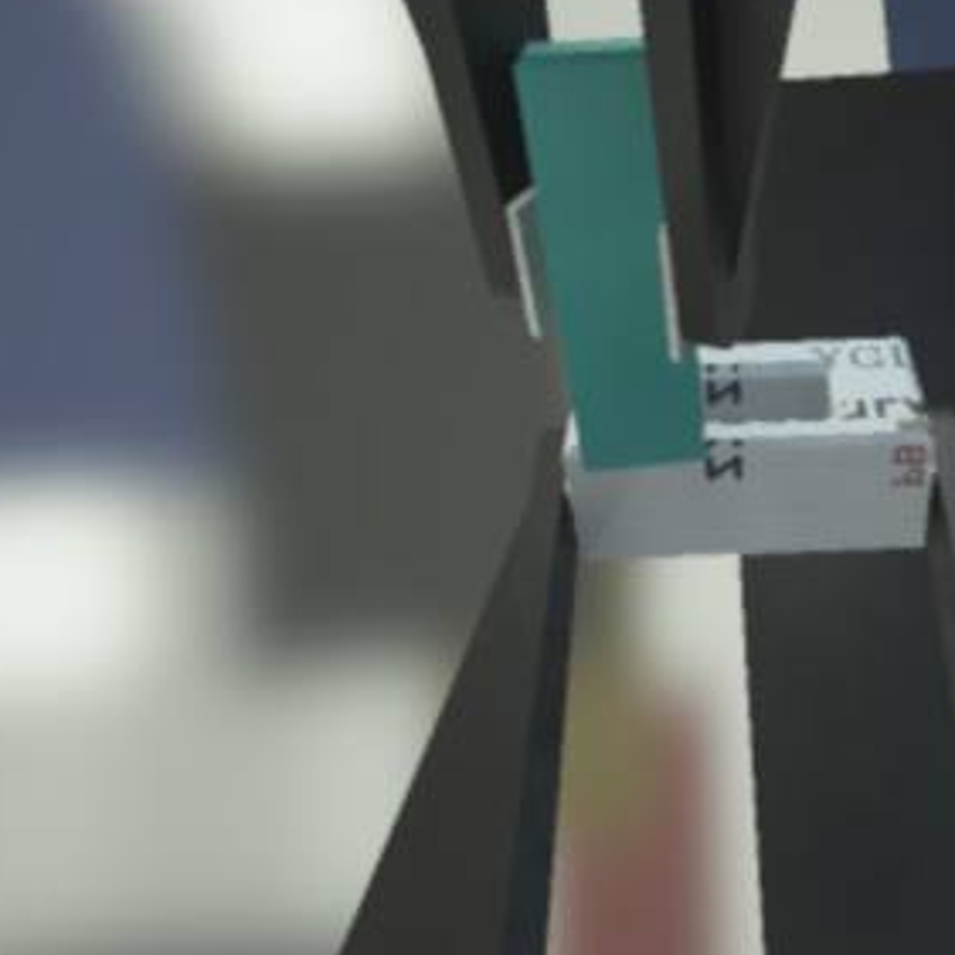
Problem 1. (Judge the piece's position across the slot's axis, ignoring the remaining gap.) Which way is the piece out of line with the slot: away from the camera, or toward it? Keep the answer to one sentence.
It is out of line toward the camera.
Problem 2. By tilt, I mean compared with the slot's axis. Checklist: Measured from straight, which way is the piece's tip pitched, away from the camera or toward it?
The tip is pitched 4° toward the camera.
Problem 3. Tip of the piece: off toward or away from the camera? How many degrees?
Toward, 4°
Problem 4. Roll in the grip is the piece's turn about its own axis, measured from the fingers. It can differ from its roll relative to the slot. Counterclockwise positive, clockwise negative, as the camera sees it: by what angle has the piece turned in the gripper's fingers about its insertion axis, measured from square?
27°
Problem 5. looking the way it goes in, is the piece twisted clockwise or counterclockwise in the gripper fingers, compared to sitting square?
counterclockwise
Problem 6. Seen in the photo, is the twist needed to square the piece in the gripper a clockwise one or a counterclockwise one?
It's a clockwise twist.
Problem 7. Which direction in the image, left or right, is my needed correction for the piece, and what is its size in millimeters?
Right, 15 mm
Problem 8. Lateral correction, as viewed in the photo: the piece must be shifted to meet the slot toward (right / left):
Right
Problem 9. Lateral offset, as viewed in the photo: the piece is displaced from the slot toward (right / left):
Left
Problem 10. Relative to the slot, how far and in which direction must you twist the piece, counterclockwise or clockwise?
Twist it 5° clockwise.
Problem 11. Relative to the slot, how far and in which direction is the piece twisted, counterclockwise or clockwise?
It's twisted 5° counterclockwise.
